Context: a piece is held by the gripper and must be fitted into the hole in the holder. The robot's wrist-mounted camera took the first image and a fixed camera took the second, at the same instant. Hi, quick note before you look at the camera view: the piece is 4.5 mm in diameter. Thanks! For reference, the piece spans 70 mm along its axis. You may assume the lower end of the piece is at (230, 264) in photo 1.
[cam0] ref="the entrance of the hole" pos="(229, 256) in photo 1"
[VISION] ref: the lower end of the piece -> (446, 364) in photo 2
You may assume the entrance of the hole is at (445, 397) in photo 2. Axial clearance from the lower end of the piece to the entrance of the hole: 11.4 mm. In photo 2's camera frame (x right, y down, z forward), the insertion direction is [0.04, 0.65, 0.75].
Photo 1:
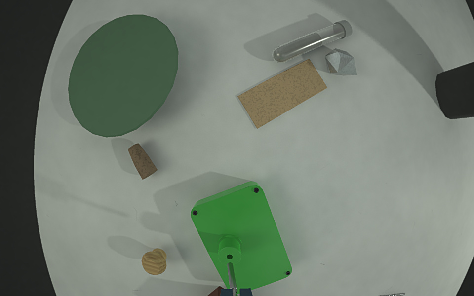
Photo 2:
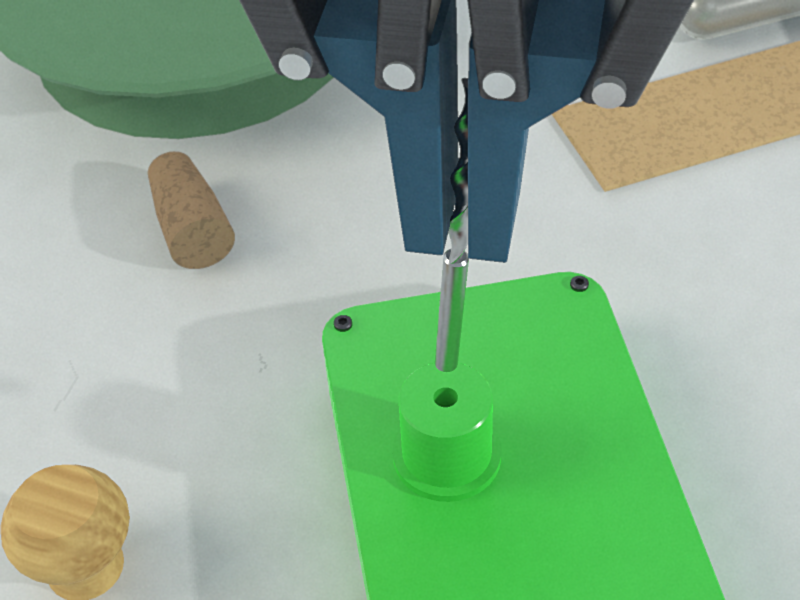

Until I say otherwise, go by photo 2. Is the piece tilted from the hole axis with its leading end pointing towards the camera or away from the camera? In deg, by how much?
away, 1.0°
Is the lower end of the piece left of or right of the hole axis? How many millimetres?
right, 0.3 mm
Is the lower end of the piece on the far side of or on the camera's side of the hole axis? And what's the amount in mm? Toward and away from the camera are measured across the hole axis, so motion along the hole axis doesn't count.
camera's side, 0.5 mm
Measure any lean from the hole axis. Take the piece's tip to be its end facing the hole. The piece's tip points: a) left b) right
a
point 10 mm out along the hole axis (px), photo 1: (229, 263)
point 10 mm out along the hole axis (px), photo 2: (444, 366)
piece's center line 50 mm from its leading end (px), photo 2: (463, 178)
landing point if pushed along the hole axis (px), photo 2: (447, 399)
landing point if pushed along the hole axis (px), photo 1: (230, 257)
